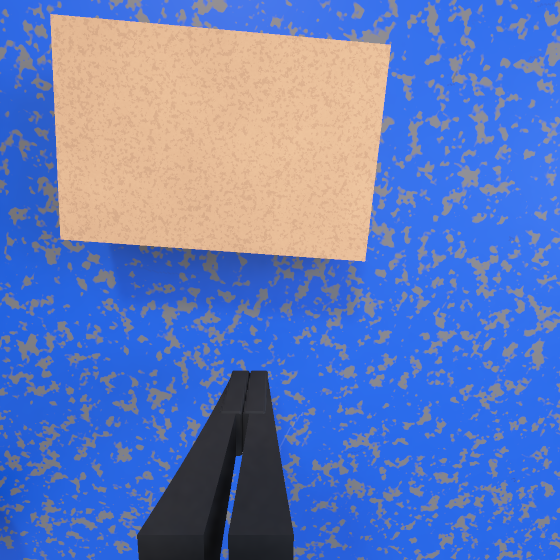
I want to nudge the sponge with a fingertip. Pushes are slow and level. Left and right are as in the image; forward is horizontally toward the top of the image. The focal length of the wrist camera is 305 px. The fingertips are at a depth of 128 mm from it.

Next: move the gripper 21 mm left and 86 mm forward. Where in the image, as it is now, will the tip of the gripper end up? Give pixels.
[188, 173]

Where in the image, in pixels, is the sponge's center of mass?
[225, 156]

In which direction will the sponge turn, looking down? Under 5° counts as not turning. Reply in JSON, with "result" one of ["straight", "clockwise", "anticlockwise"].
{"result": "clockwise"}
